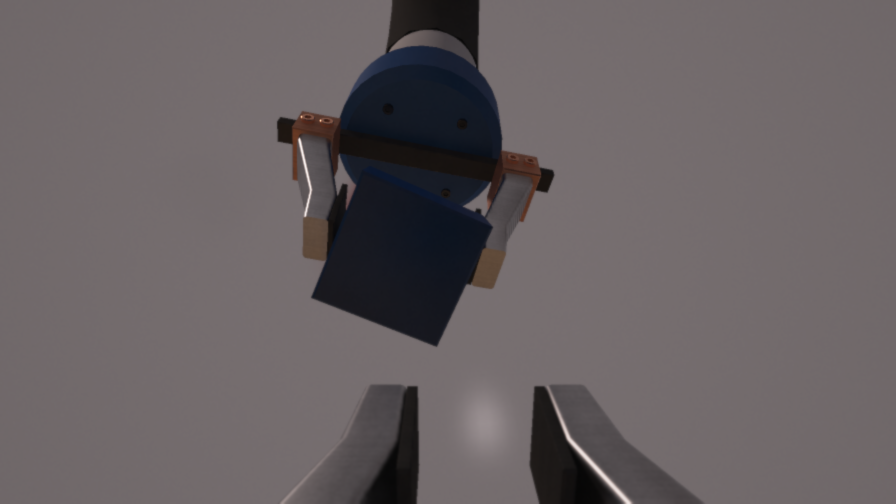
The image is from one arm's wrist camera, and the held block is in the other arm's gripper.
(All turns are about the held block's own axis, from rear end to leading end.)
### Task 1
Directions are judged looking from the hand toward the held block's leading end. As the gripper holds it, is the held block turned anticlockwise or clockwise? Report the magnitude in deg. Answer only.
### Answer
13.1° anticlockwise

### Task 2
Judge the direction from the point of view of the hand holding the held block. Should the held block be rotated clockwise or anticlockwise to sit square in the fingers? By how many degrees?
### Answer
13.1° clockwise

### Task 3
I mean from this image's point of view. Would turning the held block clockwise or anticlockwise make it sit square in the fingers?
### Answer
Anticlockwise
